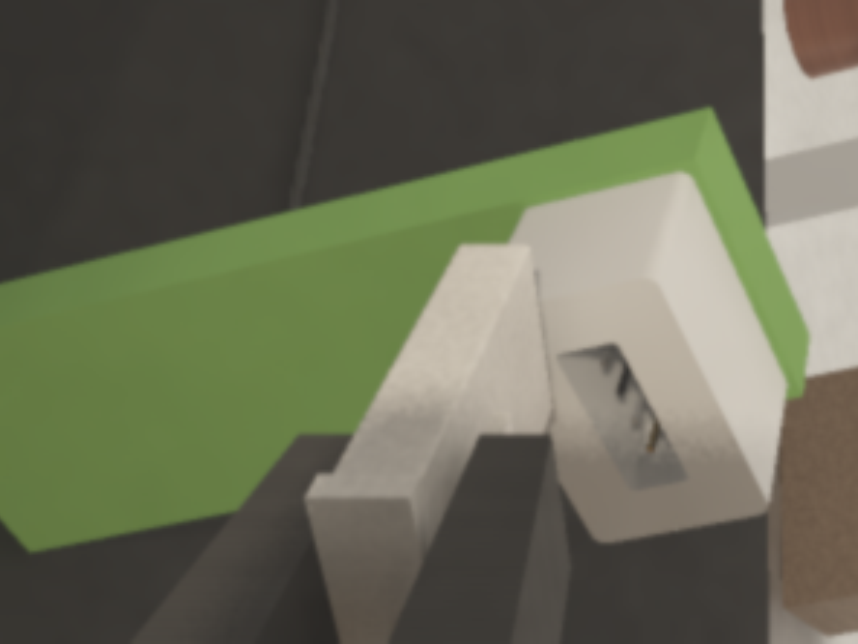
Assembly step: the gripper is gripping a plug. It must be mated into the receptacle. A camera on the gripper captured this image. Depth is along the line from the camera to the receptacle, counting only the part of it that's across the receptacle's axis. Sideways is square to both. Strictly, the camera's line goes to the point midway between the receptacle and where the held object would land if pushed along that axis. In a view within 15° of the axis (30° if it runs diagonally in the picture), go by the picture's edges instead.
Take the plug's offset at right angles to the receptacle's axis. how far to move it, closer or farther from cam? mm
farther, 10.2 mm
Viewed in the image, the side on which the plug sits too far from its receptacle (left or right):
Left
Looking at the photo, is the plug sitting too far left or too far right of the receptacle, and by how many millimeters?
Too far left, 13.9 mm
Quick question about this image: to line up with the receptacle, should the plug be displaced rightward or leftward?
It should be displaced rightward.
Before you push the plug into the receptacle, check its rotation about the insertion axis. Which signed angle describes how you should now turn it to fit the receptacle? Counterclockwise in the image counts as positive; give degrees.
+17°
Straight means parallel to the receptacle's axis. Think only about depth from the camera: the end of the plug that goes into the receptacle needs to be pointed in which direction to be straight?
Toward the camera
